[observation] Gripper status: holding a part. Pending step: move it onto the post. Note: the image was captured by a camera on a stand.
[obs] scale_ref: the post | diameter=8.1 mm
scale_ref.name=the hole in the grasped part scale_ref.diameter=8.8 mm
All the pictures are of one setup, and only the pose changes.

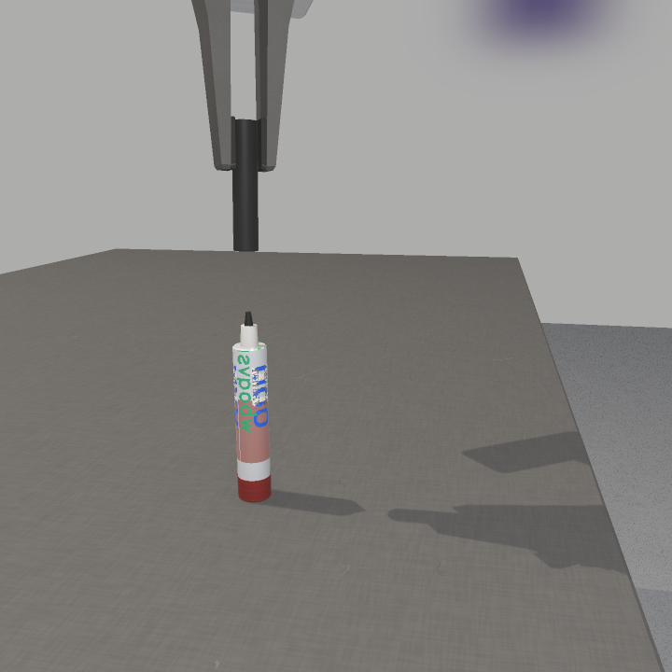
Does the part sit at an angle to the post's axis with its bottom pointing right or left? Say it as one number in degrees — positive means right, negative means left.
-1

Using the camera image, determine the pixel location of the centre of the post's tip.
(248,311)

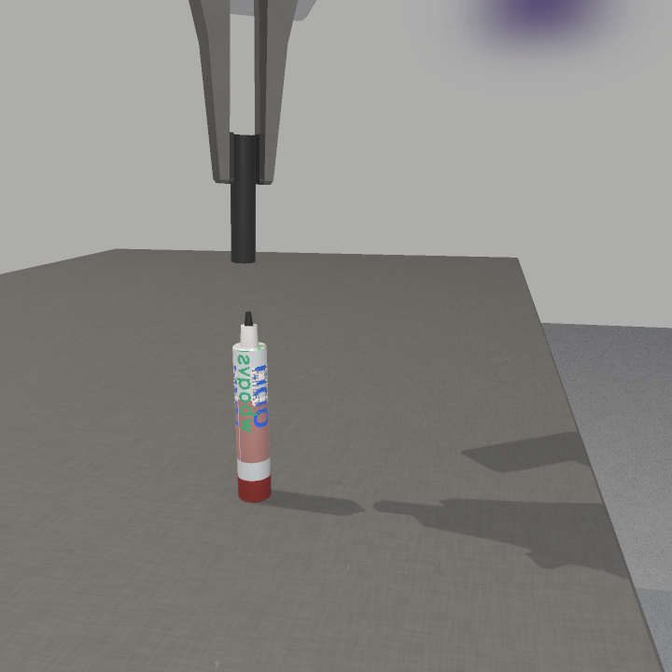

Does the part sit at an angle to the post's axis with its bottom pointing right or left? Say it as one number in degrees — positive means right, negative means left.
-2

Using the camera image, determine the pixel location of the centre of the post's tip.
(248,311)

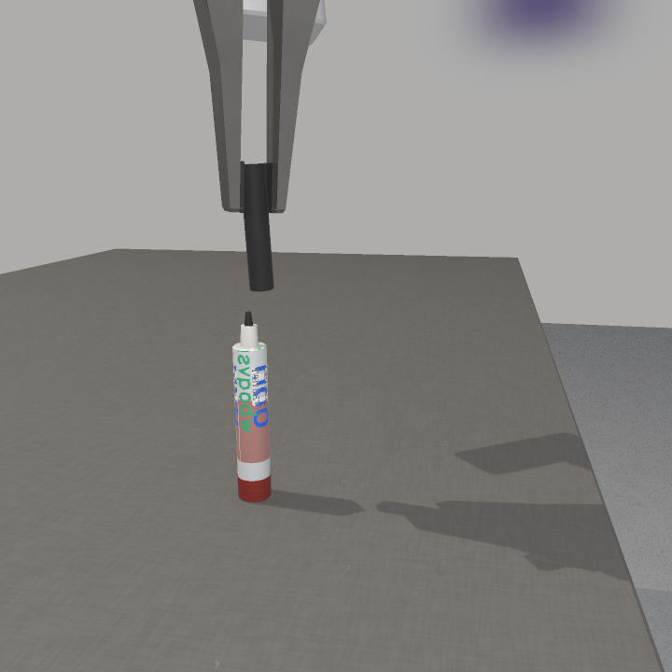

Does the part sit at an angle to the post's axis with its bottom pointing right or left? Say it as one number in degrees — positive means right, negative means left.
3

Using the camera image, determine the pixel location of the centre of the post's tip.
(248,311)

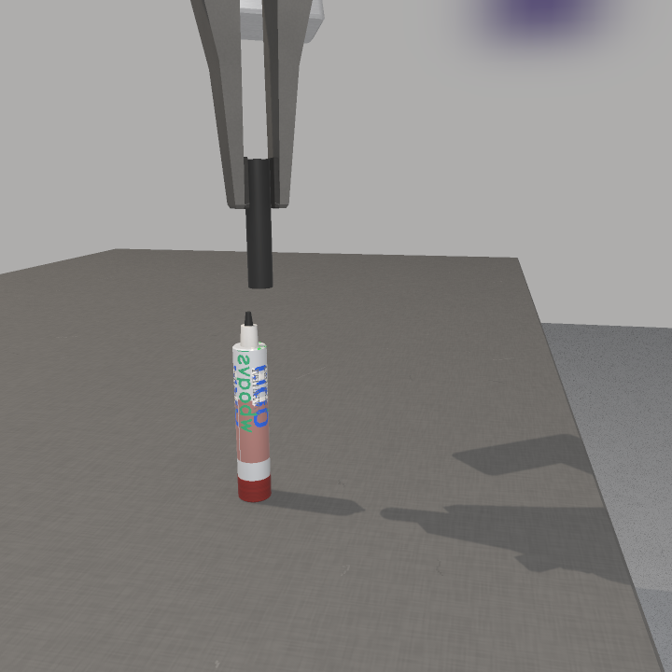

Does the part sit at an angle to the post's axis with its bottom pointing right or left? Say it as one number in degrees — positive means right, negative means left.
0

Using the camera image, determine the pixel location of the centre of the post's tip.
(248,311)

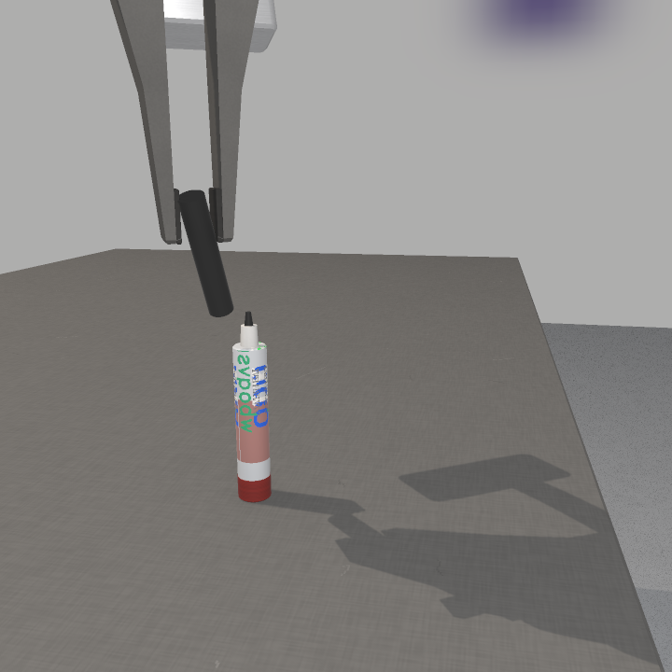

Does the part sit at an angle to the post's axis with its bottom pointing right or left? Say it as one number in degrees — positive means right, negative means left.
10

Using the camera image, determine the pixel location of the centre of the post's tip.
(248,311)

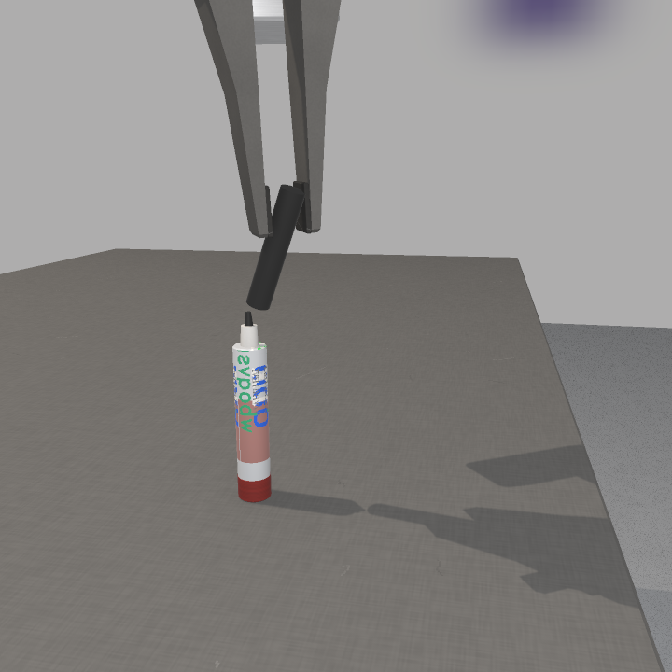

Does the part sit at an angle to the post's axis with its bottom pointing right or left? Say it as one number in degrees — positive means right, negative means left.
-17

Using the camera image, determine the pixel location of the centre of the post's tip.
(248,311)
